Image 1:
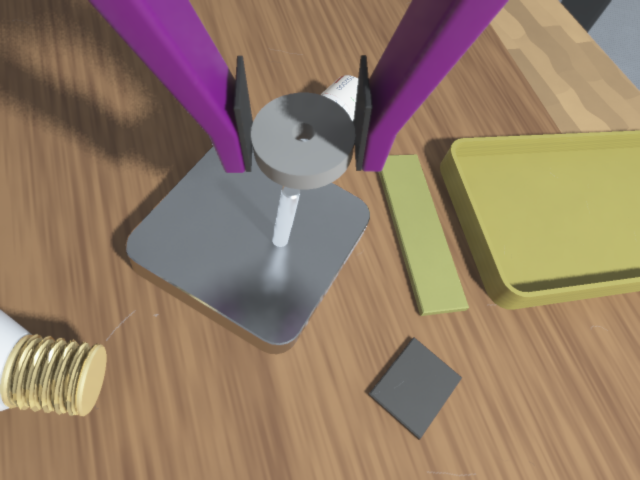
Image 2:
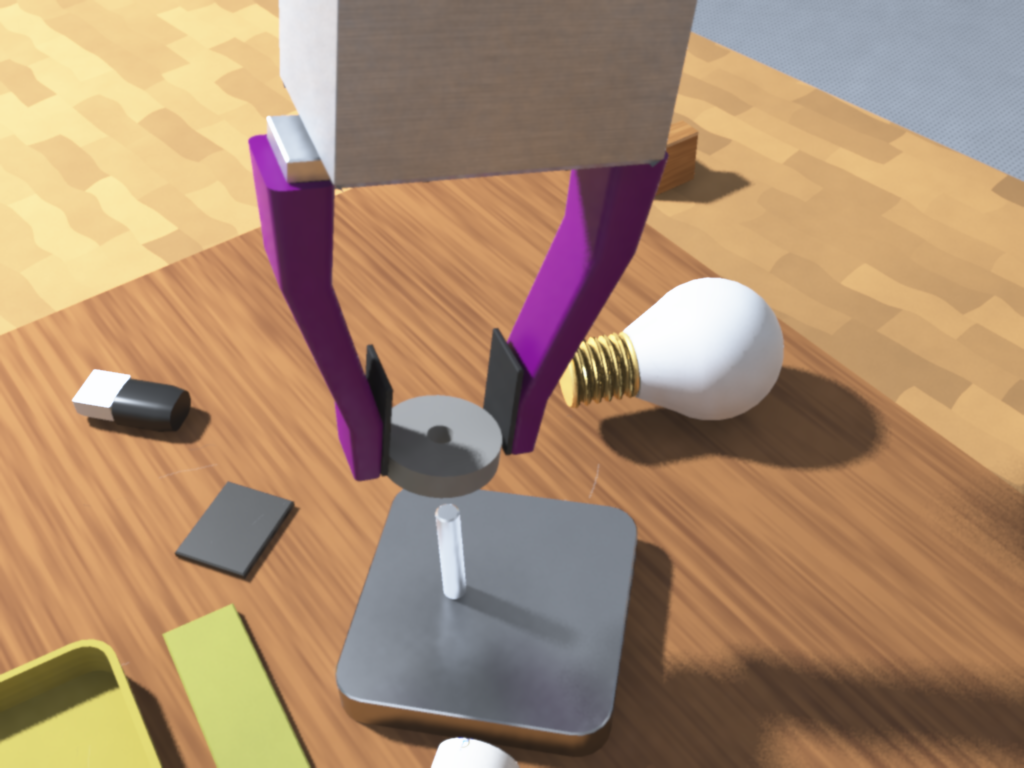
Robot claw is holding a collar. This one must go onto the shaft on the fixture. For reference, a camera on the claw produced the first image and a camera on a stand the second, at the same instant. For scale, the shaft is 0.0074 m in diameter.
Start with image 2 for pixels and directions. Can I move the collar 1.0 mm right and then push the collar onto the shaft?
No. Swing the collar's upper end 8° left and 5° towards the camera, pivoting on its bottom. Then make that move, and slide it straight on.
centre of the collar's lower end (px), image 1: (303, 147)
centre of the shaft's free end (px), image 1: (291, 189)
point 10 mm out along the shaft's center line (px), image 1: (294, 174)
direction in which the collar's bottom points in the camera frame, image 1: [-0.02, 0.44, 0.90]
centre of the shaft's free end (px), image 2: (447, 511)
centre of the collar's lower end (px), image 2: (438, 456)
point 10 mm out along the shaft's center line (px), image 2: (445, 490)
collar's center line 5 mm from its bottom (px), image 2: (439, 443)
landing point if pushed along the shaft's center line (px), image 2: (444, 513)
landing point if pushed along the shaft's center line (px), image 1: (293, 190)
